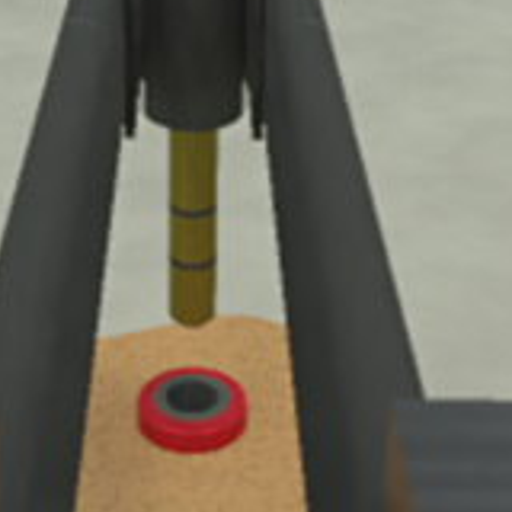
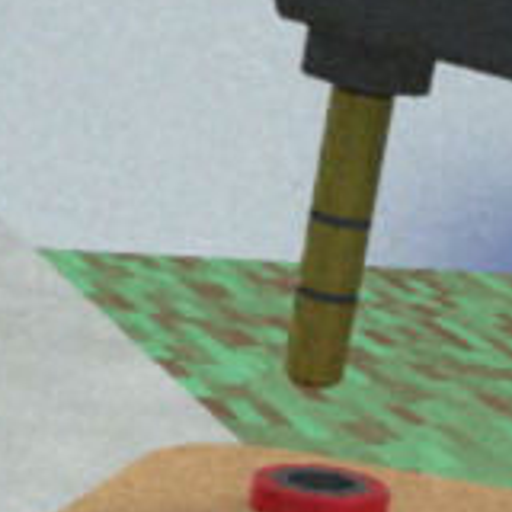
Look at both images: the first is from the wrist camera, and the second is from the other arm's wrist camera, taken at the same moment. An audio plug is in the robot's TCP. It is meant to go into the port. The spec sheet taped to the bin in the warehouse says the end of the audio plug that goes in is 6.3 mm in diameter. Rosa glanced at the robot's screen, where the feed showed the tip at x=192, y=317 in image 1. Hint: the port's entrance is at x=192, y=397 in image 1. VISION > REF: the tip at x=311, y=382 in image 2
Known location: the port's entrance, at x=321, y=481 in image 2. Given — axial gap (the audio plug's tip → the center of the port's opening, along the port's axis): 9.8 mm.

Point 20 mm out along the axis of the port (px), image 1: x=192, y=255
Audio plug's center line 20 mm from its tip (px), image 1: x=193, y=180
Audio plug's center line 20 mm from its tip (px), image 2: x=346, y=185
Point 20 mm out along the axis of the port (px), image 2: x=344, y=287
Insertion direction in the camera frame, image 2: [-0.11, 0.90, 0.41]
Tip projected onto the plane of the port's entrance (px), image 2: x=300, y=475
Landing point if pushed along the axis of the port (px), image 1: x=192, y=384

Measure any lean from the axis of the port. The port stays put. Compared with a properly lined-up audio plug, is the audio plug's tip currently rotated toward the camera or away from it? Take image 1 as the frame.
The tip is rotated 4° away from the camera.

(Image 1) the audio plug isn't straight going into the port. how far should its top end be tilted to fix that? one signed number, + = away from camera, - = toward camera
+4°

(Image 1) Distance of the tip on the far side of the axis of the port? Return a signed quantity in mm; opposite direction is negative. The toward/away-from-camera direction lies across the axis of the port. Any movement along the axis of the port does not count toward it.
2.7

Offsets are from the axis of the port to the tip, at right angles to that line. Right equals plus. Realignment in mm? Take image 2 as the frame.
2.2 mm
